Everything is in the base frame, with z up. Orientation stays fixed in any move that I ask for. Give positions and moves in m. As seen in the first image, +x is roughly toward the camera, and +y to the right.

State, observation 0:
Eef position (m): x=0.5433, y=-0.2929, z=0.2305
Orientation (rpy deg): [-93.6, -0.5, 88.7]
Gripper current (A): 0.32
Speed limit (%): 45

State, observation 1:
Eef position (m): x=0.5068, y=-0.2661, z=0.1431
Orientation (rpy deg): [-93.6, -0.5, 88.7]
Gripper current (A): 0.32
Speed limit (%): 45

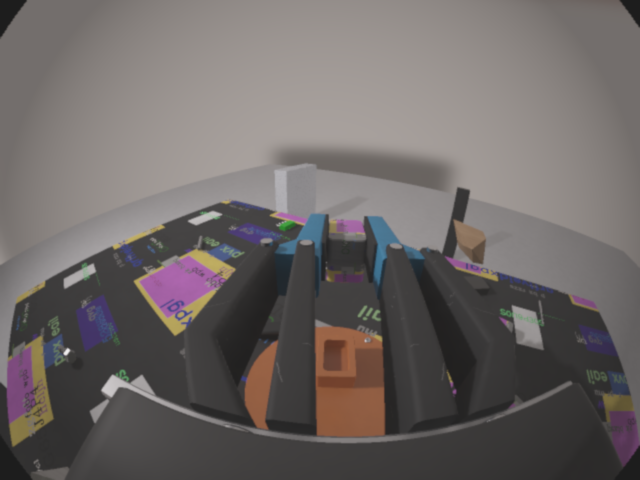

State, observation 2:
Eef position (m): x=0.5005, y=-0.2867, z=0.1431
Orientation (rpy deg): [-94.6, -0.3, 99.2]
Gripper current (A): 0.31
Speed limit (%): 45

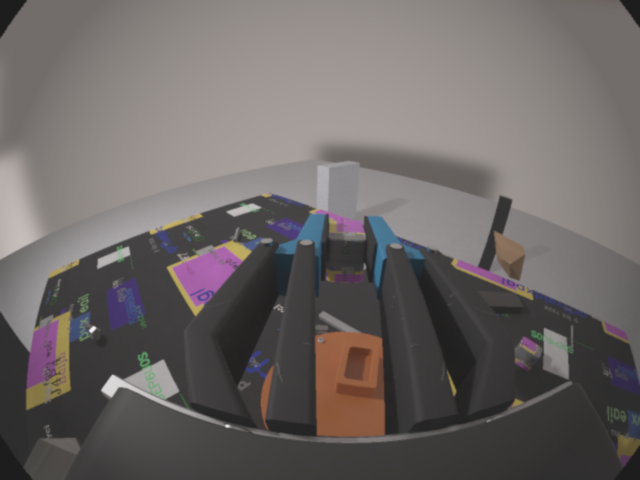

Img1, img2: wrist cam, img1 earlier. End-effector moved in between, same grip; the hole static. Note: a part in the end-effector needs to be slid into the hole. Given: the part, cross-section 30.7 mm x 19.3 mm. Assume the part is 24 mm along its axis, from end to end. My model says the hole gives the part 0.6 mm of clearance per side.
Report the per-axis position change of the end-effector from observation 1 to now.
x=-0.0063, y=-0.0206, z=0.0000
